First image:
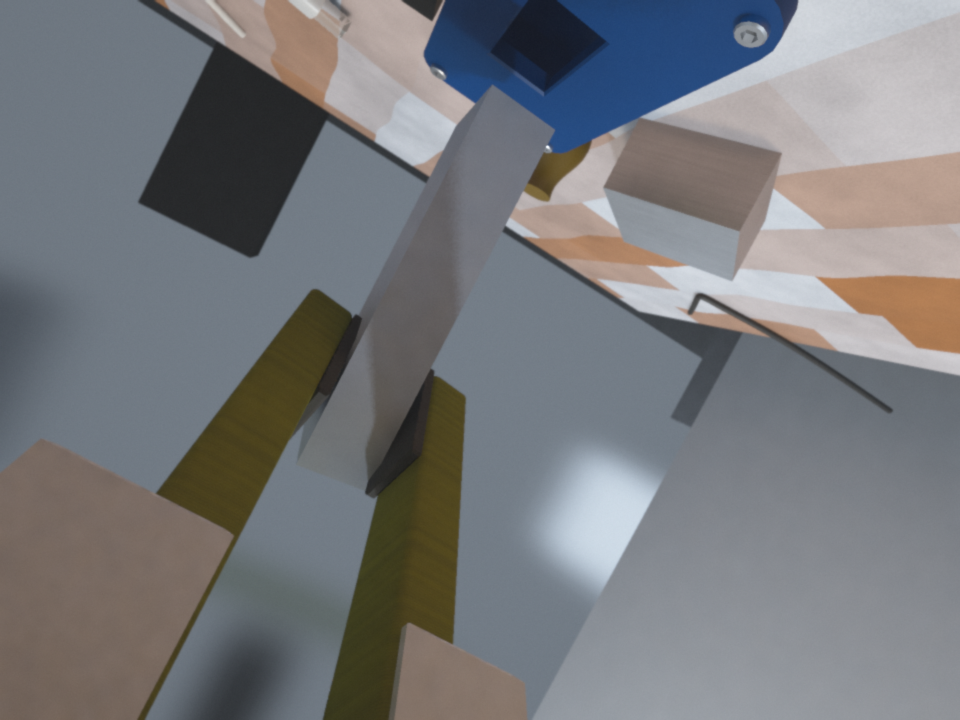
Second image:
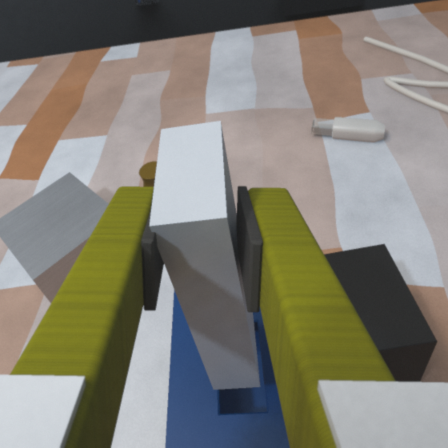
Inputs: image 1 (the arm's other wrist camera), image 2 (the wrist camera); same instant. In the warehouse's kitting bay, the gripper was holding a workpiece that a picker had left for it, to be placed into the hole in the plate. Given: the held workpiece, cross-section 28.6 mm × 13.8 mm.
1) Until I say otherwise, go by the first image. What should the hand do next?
It's lined up and straight, so guide it straight in.

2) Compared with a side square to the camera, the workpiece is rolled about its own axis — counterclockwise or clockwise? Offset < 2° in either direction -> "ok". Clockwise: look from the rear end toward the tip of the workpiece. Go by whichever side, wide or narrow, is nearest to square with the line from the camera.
Clockwise
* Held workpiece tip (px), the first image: (500, 127)
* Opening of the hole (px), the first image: (540, 49)
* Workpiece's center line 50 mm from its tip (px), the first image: (388, 342)
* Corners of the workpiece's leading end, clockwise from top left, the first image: (492, 84), (555, 129), (506, 159), (455, 125)
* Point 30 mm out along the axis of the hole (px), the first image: (472, 181)
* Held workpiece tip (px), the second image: (233, 340)
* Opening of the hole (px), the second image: (239, 363)
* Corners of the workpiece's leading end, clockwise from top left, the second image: (211, 301), (251, 297), (260, 386), (213, 389)
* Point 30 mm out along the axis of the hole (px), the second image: (228, 321)
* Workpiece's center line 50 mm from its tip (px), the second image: (209, 245)
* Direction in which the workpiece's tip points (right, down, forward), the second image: [0.18, 0.74, 0.64]
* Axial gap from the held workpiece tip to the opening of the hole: 17.7 mm
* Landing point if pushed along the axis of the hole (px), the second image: (239, 363)
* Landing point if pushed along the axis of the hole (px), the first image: (540, 49)
